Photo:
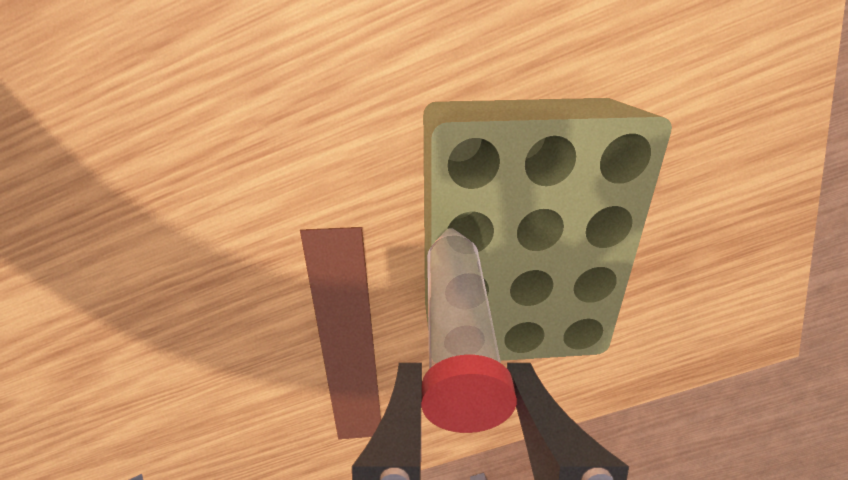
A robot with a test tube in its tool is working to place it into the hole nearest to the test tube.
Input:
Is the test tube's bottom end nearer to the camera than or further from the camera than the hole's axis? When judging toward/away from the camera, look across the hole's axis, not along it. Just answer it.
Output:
nearer
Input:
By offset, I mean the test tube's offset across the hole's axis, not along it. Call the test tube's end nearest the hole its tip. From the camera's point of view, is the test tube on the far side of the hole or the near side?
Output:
The near side
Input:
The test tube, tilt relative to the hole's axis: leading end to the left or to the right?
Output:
right
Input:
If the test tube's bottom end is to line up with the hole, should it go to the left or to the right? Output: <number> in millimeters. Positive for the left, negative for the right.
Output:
-9
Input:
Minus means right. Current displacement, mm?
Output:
9 mm
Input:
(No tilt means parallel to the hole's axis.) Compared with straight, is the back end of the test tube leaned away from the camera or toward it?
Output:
Away from the camera
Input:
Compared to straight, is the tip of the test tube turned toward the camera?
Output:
Yes
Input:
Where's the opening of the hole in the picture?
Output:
[470, 233]
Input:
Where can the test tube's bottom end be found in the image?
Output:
[450, 233]
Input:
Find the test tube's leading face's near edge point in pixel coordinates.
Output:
[448, 228]
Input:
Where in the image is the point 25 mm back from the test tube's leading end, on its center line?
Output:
[453, 265]
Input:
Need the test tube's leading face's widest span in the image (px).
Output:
12 px
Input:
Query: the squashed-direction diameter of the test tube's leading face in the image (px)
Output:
10 px
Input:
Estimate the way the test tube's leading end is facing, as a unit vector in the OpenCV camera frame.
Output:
[0.00, -0.54, 0.84]
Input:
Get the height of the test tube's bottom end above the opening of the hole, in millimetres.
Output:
3 mm
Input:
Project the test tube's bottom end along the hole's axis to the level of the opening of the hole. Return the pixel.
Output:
[449, 230]
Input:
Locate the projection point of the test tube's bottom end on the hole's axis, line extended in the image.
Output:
[471, 236]
